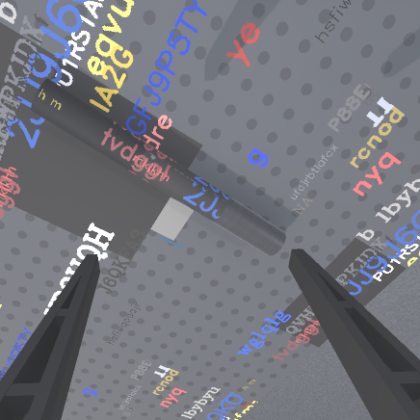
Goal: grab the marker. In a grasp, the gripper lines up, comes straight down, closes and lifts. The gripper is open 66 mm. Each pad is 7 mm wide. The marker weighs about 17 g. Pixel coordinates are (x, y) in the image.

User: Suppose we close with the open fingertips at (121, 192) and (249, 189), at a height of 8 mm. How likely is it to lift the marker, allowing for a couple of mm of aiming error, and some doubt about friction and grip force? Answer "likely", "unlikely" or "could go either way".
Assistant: could go either way
